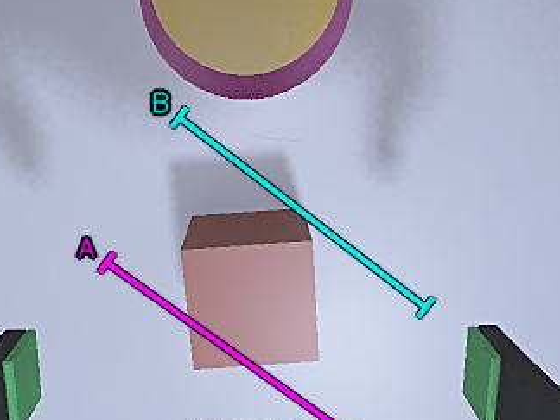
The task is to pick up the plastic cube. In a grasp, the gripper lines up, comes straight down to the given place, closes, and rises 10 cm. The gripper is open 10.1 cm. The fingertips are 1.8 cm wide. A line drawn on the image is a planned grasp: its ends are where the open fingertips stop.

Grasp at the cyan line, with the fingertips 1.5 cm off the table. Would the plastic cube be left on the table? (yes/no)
yes
